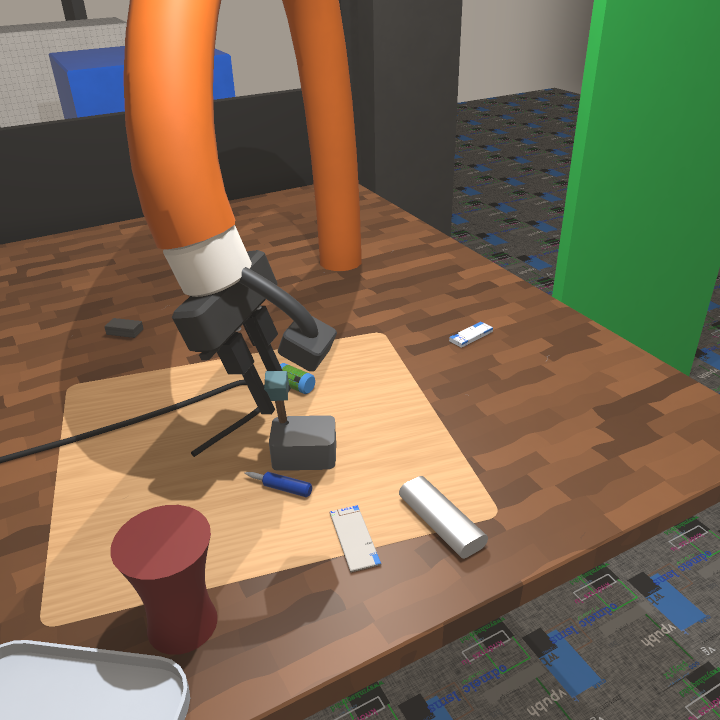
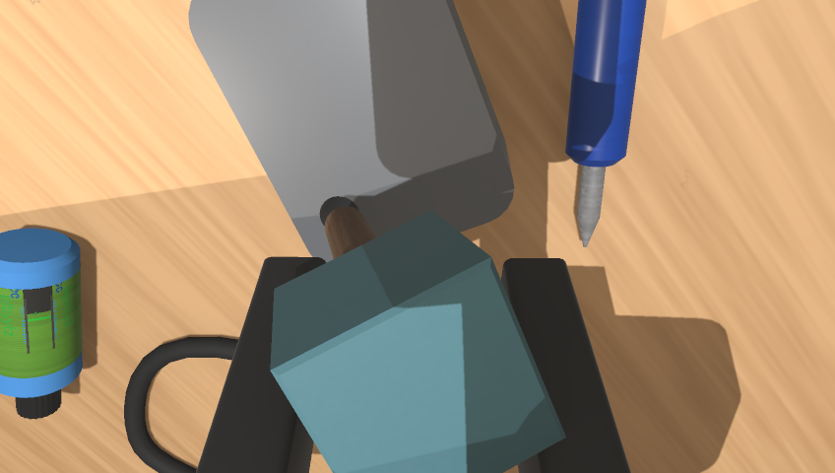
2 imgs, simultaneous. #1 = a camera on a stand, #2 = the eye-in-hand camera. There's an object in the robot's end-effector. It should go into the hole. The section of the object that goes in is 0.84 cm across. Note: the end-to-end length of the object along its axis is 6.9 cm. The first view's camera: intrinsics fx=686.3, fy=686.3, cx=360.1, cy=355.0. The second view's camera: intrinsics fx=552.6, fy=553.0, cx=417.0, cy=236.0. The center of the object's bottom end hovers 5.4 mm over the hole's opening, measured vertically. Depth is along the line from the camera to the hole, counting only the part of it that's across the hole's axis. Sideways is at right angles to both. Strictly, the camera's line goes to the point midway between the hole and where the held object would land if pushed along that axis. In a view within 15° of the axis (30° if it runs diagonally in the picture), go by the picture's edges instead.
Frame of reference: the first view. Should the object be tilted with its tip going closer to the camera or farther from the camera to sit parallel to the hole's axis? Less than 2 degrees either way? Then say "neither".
Closer
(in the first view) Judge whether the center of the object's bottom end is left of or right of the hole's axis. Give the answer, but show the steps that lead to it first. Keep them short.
Tip at [282, 419], hole at [284, 422]
Gap along the axis ≈ 5.4 mm
Pushed straight in, it lands at [283, 424]
Its miss has a component of 1.4 px left
Scale that way ≈ 1.03 px/mm
Offset = 1.4 / 1.03 = 1.4 mm
Answer: Left
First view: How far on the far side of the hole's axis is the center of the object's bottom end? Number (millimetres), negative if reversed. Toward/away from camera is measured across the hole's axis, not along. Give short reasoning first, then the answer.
The first view: tip at [282, 419], hole at [284, 422]
The second view: tip at [345, 226], hole at [340, 215]
Let g be the gap along the axis, d the offset away from the first view's camera, and s the offset to the right in the first view
s ≈ -1.4 mm
In the first view it looks 3.1 mm out along the axis: 0.79 g + 0.61 d = 3.1
In the second view it looks 1.2 mm out along the axis: 0.43 g + 0.82 d - 0.39 s = 1.2
Solving: g = 5.6 mm, d = -2.1 mm
Answer: -2.1
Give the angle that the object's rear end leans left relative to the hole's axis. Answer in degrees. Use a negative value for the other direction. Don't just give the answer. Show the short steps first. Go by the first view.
Tip at [282, 419]
50 mm back along its center line: [277, 391]
If it were straight, that would be at [278, 377]
The difference has a component of 2.2 px left
At about 1.09 px/mm, that's 2.2 / 1.09 = 2.0 mm
Its rear end leans asin(2.0 / 50) = 2° that way, so its tip points right
Answer: 2
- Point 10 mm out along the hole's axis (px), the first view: [283, 414]
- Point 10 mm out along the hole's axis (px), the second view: [328, 234]
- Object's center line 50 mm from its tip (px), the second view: [391, 323]
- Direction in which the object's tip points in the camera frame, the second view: [-0.23, -0.24, 0.94]
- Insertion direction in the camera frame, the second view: [0.10, -0.40, 0.91]
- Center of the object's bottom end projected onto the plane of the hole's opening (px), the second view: [351, 216]
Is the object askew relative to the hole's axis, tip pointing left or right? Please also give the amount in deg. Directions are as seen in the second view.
Left, 11 degrees
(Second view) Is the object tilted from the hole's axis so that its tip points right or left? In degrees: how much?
Left, 11 degrees
